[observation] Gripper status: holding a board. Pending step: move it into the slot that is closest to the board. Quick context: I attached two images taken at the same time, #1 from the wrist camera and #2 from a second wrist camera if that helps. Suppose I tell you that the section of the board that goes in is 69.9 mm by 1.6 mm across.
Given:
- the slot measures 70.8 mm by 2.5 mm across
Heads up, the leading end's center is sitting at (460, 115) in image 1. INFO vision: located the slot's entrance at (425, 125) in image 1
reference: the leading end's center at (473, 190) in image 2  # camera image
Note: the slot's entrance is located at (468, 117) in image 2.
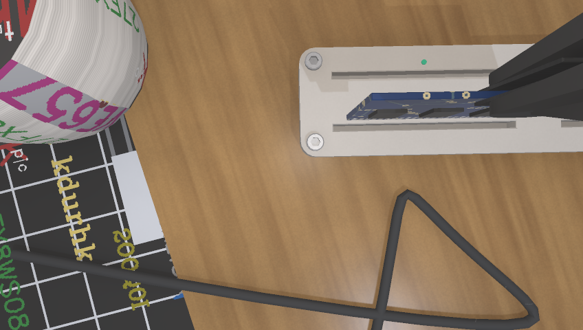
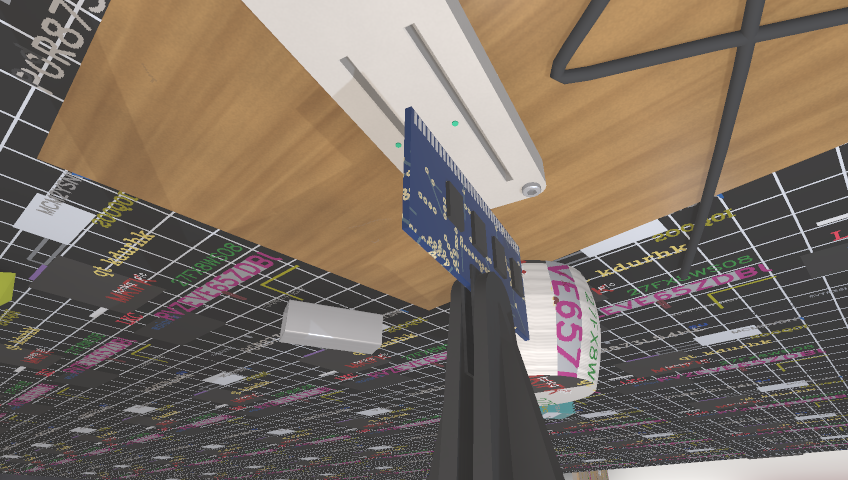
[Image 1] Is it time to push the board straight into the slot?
Yes. It's lined up and straight, so push it straight in.
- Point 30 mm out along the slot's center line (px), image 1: (465, 114)
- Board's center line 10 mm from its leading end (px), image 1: (478, 110)
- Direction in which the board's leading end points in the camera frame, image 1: [-0.01, 0.00, 1.00]
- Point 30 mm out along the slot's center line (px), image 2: (473, 199)
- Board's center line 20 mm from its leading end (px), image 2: (477, 254)
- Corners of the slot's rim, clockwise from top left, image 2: (405, 30), (414, 26), (512, 179), (505, 181)
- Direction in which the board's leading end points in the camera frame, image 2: [0.00, -0.86, 0.52]
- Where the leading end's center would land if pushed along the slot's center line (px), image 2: (468, 117)
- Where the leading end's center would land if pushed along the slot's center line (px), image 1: (425, 125)
